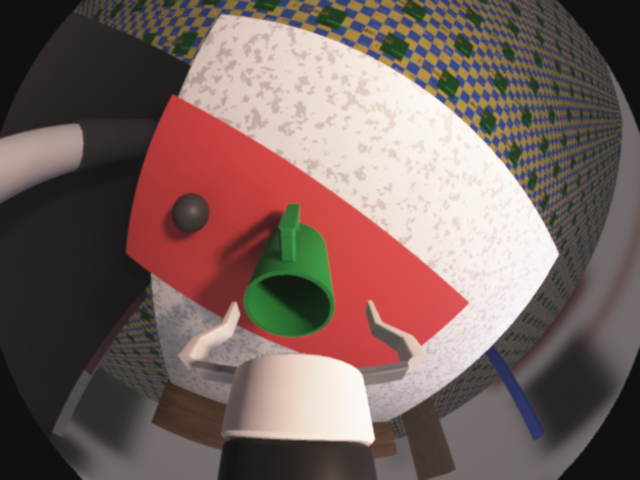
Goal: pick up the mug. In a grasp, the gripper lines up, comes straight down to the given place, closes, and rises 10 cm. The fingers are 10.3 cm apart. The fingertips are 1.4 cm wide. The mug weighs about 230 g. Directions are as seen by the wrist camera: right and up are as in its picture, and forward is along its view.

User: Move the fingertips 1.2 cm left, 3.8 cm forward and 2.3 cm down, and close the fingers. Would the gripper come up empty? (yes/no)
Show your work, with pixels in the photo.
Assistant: Open fingertips: (243, 317) and (345, 317)
Their height above the table: 7.9 cm
Way in: clear.
The fingers overlap it by 2.0 cm from their tips.
They meet a corner or a slope.
That's too steep for friction to hold.
Answer: yes

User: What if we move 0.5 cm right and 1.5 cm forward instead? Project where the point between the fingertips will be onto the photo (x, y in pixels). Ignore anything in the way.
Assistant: (308, 304)

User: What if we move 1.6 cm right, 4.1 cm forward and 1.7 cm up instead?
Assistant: (320, 280)

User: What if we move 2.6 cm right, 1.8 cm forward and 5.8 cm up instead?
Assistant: (333, 235)

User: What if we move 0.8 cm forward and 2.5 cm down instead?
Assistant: (302, 334)
